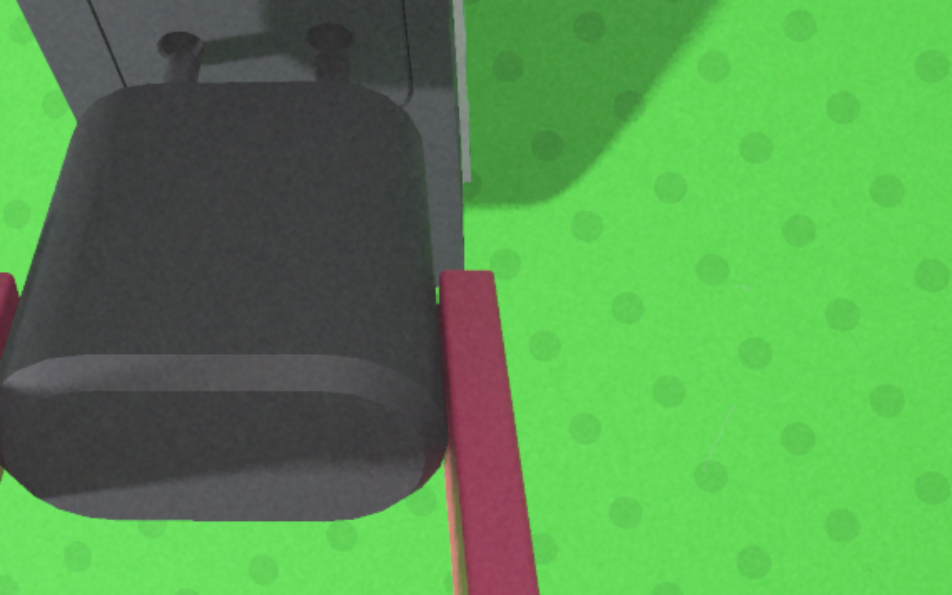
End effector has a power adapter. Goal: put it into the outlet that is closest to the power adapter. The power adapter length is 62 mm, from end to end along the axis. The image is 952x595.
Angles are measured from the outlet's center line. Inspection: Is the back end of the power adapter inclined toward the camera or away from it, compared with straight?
The back end is inclined 16° toward the camera.
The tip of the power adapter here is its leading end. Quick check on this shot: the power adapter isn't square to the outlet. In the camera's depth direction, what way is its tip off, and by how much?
Away from the camera, 16°
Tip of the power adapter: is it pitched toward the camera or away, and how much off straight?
Away, 16°
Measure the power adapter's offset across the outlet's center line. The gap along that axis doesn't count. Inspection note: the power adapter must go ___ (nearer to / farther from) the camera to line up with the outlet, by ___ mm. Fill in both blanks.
Nearer to, 2 mm
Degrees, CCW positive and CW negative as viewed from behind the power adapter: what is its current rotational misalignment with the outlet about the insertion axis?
-6°
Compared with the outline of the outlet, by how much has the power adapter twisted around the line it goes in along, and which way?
Clockwise, 6°.
